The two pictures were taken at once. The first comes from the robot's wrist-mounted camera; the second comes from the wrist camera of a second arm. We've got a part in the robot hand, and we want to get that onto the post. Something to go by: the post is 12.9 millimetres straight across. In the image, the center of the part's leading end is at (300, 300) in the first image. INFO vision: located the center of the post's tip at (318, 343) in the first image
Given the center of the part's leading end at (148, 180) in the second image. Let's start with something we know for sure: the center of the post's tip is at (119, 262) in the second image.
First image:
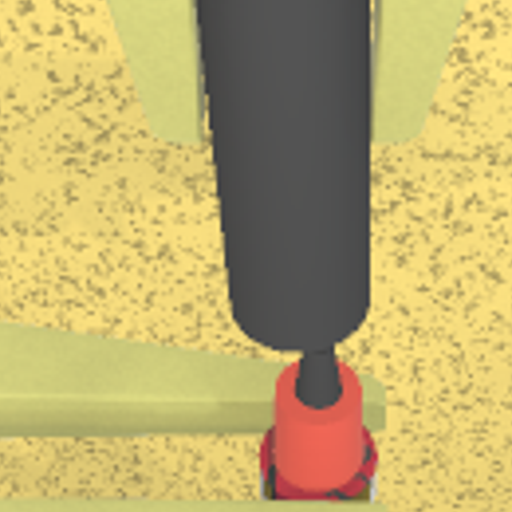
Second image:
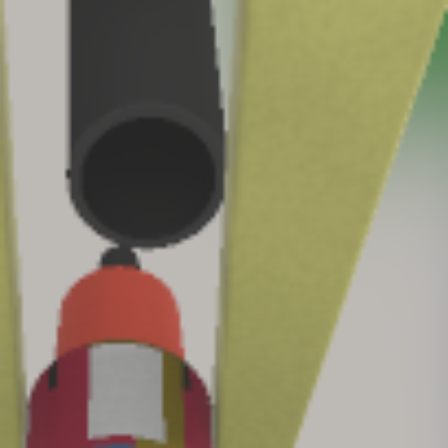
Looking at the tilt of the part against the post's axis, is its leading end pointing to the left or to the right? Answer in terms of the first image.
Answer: right
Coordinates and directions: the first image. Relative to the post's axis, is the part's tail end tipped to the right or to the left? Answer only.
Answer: left
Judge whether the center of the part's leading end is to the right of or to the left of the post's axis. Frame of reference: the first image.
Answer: left
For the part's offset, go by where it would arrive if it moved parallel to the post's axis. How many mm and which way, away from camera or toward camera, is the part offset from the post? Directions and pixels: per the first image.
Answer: 3.0 mm toward the camera.
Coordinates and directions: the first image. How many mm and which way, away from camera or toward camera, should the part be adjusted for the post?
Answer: 3.0 mm away from the camera.
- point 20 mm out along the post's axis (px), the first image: (318, 236)
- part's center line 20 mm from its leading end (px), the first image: (293, 179)
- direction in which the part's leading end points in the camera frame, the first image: [0.04, 0.65, 0.76]
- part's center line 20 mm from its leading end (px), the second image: (143, 82)
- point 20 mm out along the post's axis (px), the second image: (119, 160)
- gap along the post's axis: 11.9 mm
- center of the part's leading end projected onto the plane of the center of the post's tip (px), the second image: (149, 242)
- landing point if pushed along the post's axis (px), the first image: (300, 361)
